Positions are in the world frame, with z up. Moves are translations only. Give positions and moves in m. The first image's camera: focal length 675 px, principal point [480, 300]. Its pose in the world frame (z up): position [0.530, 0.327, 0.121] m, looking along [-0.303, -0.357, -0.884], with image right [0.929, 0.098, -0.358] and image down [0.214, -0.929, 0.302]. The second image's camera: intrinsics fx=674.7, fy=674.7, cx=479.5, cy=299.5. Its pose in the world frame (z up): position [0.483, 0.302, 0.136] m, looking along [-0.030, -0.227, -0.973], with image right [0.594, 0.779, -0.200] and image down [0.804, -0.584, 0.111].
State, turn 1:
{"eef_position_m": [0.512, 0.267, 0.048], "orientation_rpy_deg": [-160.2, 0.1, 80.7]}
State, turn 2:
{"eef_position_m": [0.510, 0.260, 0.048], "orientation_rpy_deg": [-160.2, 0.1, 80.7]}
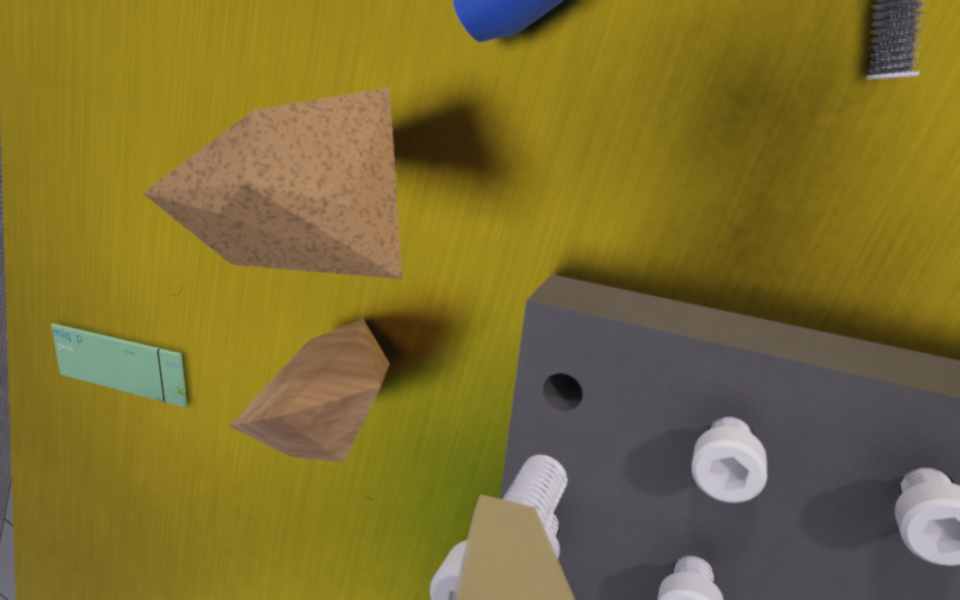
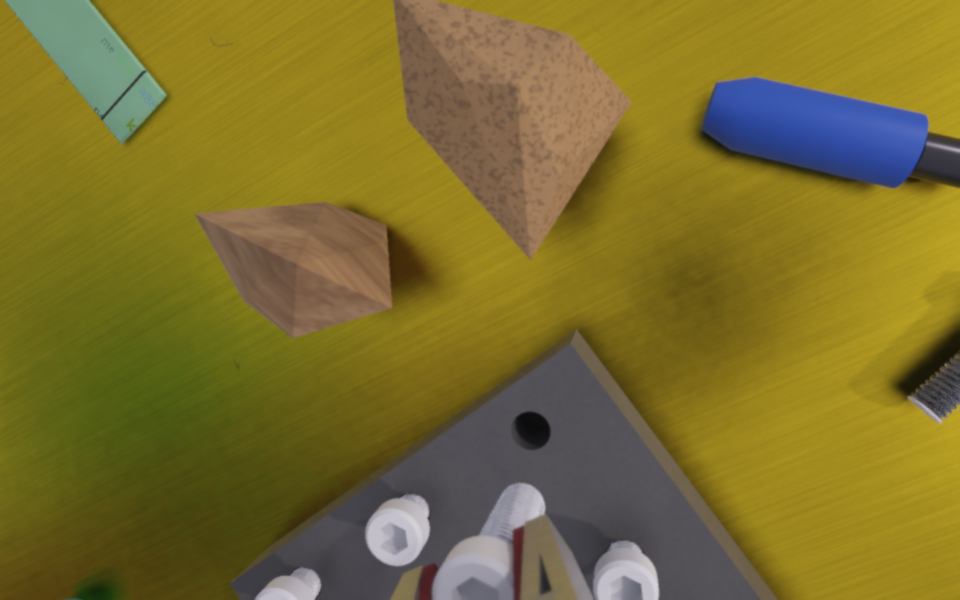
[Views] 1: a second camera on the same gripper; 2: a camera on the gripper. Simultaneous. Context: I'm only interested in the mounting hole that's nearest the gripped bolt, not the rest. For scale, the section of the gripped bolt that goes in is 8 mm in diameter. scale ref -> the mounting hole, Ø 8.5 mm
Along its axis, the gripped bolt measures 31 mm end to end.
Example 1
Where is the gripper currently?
[0.510, 0.260, 0.048]
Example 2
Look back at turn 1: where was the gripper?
[0.512, 0.267, 0.048]
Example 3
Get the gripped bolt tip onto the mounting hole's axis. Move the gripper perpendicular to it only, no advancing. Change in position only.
[-0.005, 0.001, 0.000]
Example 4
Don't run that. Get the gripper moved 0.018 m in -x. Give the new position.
[0.492, 0.260, 0.048]
